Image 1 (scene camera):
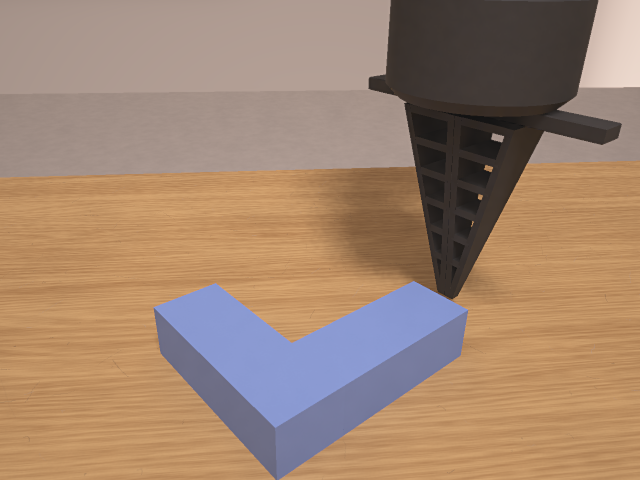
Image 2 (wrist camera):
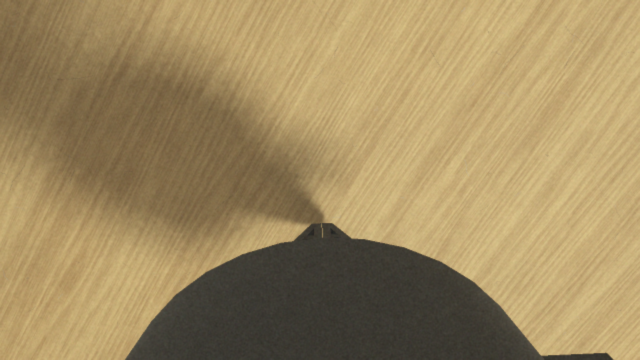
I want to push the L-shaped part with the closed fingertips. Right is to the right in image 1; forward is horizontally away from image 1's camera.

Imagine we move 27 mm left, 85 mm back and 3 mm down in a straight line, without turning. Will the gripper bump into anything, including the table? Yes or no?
Yes
